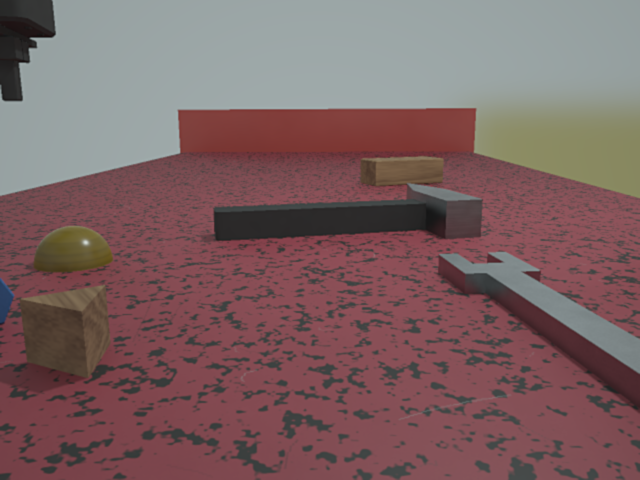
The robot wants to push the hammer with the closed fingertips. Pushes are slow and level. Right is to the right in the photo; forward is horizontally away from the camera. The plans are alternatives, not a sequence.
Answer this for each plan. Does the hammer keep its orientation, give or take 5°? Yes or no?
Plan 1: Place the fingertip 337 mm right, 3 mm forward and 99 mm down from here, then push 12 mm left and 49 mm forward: Yes
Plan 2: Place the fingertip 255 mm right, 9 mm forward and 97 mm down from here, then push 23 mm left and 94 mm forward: No
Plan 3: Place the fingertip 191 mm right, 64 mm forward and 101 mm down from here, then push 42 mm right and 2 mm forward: Yes
